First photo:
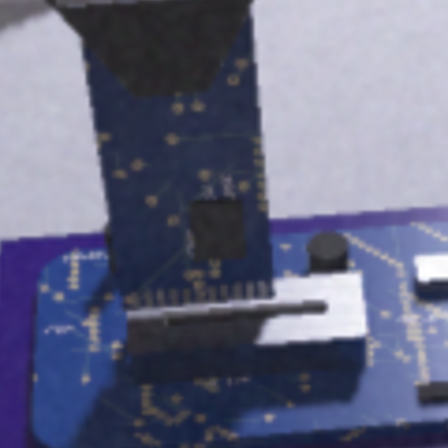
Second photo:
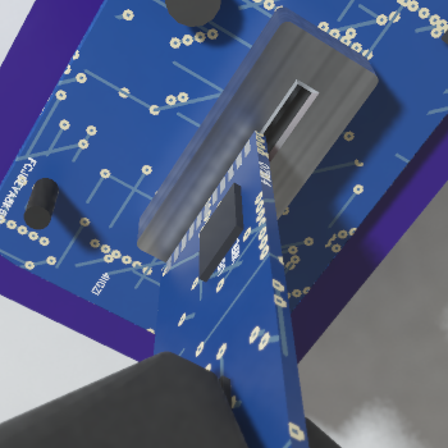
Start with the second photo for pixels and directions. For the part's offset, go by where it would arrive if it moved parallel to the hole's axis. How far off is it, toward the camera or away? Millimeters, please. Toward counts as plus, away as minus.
-4.6 mm

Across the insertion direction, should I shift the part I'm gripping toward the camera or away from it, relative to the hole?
I should shift it toward the camera.

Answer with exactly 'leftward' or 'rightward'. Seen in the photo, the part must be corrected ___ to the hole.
rightward

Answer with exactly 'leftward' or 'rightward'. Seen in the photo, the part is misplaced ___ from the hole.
leftward

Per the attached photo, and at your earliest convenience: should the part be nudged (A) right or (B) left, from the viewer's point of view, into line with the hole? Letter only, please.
A
